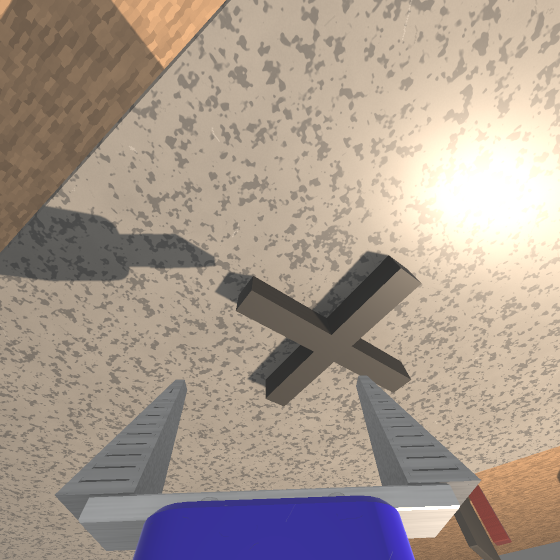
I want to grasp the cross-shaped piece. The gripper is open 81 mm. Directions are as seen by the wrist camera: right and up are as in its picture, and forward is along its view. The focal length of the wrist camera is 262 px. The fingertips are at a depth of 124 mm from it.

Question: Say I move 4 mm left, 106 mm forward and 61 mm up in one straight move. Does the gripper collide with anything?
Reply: Yes.

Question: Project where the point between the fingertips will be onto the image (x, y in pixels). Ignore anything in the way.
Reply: (271, 265)

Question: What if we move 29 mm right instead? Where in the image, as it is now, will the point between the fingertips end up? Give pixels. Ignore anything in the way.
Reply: (332, 382)

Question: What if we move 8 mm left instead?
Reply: (256, 382)

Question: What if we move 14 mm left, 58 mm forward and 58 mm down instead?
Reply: (255, 433)
